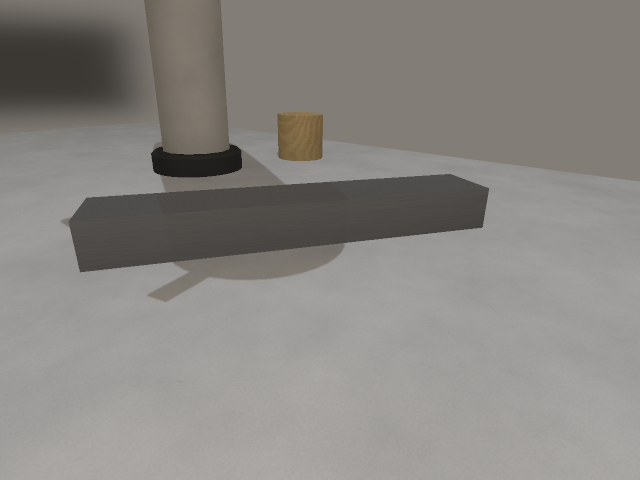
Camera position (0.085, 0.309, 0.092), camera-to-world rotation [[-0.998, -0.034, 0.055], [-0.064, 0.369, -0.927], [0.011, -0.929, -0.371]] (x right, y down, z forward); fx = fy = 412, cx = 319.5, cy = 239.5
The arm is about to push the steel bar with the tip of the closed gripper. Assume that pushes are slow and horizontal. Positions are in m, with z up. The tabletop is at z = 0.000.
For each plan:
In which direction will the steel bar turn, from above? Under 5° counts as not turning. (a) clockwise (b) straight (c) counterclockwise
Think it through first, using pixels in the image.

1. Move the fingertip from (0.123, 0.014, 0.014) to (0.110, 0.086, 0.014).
Center of mass: (300, 213)
Path: (293, 188) to (300, 221)
Looking along the push, its line passes 0.001 m right of the center of mass.
That leaves almost no lever to turn it.
Answer: b
